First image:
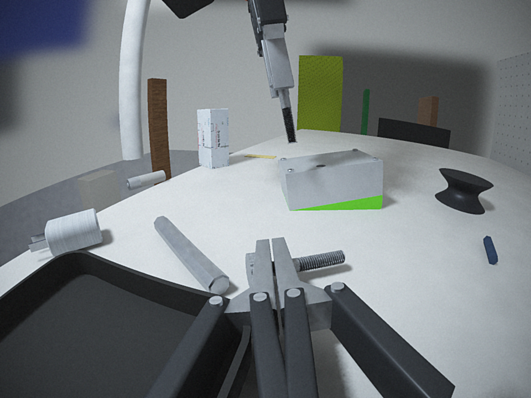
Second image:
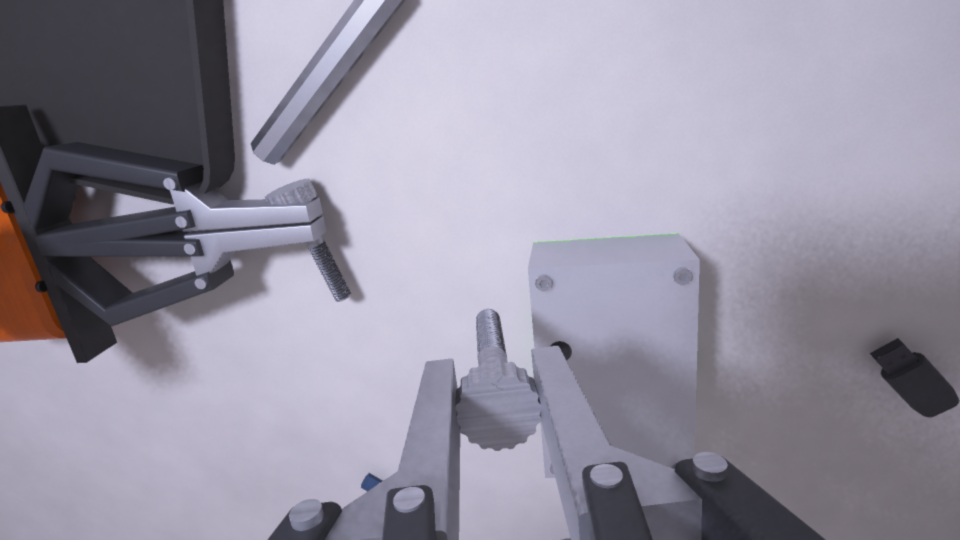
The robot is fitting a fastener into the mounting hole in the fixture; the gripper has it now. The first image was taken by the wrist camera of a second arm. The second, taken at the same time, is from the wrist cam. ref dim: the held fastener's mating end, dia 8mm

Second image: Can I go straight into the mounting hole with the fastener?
No. Swing the fastener's back end 10° left and 3° away from the camera, pivoting on its tip. Shift the fastener 26.1 mm right and 21.2 mm away from the camera. Then push it straight in.
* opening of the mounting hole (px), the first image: (320, 165)
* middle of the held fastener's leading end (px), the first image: (292, 143)
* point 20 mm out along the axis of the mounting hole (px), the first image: (319, 143)
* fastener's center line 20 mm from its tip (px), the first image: (288, 117)
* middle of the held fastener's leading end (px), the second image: (487, 319)
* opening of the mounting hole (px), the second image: (560, 351)
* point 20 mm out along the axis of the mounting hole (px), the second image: (559, 379)
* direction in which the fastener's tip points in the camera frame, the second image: [-0.03, -0.29, 0.96]
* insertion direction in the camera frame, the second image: [0.15, -0.32, 0.93]
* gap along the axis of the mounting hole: 26.9 mm
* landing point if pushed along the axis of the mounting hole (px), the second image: (498, 289)
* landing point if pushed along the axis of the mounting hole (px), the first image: (296, 176)
